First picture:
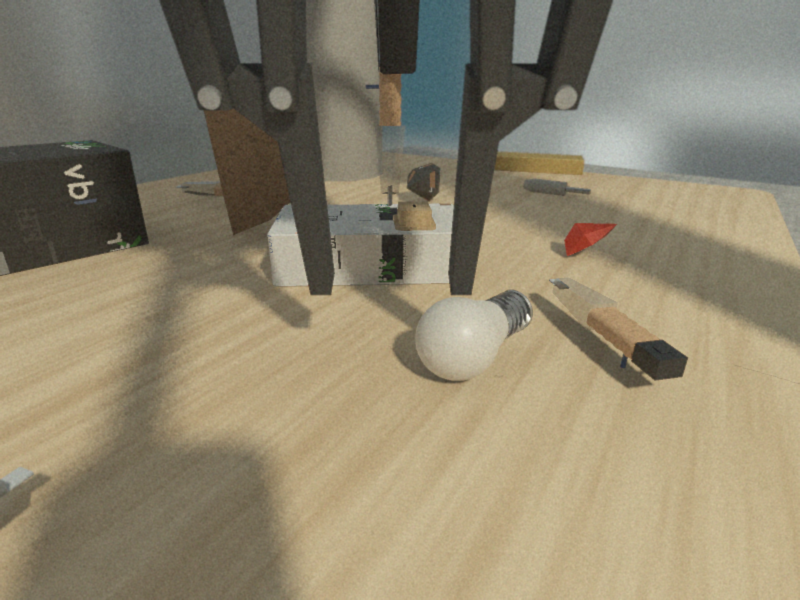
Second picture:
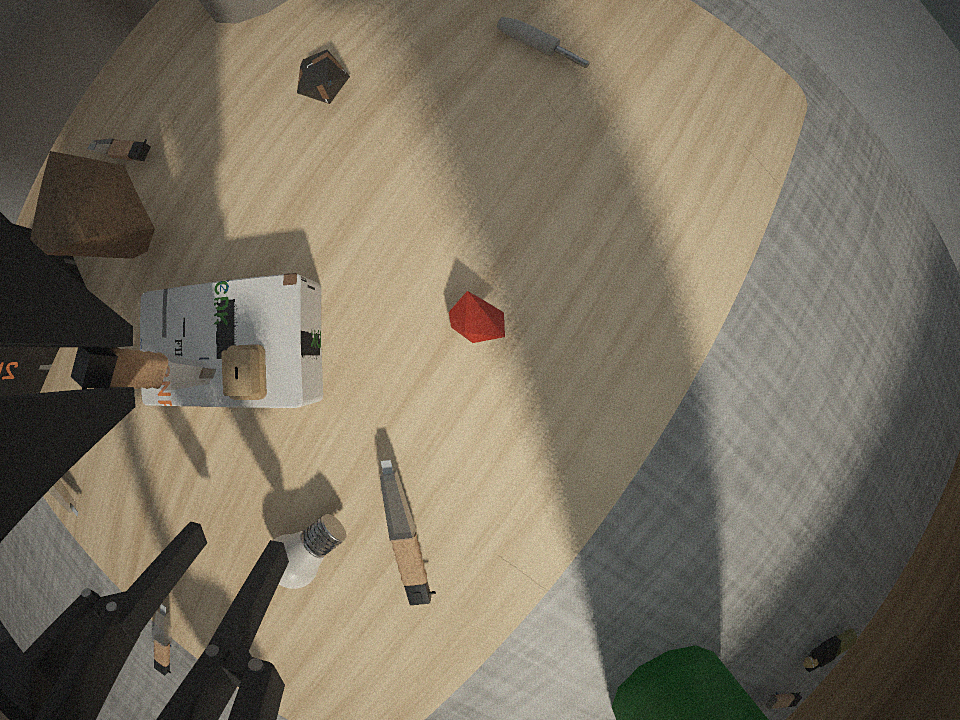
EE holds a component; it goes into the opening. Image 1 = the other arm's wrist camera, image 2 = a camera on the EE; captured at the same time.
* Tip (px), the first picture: (390, 205)
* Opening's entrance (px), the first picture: (414, 206)
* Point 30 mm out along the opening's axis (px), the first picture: (416, 131)
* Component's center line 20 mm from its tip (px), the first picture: (390, 156)
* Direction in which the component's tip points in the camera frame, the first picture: [-0.01, 0.93, 0.36]
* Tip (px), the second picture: (214, 373)
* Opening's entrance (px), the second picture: (236, 373)
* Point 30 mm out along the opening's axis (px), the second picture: (186, 376)
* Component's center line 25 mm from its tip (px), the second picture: (171, 371)
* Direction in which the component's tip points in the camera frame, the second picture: [-0.02, 0.06, 1.00]
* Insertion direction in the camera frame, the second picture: [-0.02, -0.01, 1.00]
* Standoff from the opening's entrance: 0.03 cm
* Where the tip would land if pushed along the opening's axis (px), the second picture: (214, 373)
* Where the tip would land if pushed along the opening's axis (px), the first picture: (390, 206)

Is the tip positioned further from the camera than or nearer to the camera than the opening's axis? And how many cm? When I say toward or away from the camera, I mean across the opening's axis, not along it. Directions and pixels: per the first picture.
0.09 cm nearer

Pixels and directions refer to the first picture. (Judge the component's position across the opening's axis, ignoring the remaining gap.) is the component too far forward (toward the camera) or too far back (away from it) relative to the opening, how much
too far forward, 0.9 mm

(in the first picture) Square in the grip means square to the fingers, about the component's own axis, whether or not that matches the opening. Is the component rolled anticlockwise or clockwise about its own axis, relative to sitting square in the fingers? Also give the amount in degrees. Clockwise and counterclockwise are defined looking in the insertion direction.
26° clockwise

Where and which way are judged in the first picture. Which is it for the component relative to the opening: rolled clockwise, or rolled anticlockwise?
Clockwise

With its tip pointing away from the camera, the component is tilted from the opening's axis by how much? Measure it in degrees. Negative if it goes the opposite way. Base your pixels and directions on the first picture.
-4

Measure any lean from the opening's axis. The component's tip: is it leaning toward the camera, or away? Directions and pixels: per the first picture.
toward

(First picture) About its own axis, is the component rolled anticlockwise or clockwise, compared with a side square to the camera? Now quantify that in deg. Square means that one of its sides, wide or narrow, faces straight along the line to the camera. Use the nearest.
Hard to tell from this view: probably between 48° clockwise and 1° clockwise. I'd look again from closer, or from another side.

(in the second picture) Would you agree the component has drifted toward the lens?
No
